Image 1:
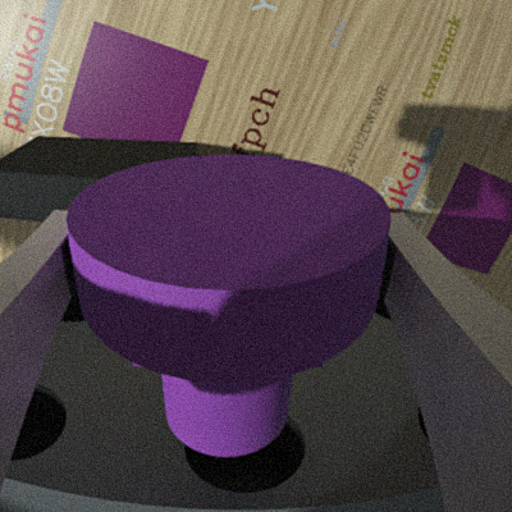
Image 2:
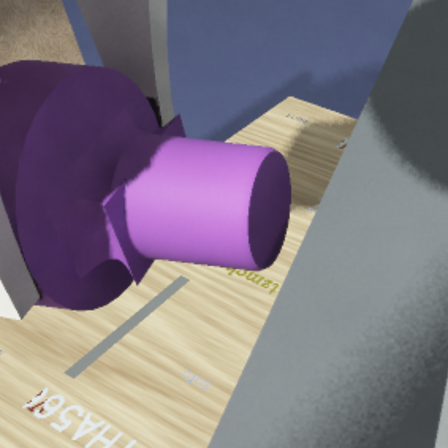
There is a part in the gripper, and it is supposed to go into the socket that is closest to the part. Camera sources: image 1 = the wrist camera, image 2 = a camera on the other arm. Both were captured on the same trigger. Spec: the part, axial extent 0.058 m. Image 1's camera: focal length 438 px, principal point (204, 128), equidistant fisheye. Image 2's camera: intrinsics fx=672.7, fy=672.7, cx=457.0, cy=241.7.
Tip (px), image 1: (226, 412)
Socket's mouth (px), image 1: (245, 444)
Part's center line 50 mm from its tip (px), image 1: (228, 237)
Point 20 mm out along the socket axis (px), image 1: (248, 400)
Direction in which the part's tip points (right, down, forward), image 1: [0.02, 0.97, 0.22]
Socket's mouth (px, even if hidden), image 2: (355, 215)
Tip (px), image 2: (271, 210)
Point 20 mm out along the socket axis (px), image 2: (275, 205)
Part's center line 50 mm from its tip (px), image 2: (68, 186)
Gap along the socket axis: 18.7 mm
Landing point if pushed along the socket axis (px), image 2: (348, 219)
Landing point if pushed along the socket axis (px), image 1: (225, 453)

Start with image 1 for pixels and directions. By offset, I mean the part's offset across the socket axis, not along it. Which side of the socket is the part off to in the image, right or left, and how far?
Left, 5.2 mm

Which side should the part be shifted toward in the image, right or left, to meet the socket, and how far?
Right, 5.2 mm

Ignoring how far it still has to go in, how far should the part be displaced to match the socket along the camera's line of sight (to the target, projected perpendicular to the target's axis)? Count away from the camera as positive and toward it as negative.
+3.4 mm

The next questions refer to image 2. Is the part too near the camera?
Yes

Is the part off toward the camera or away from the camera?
toward the camera
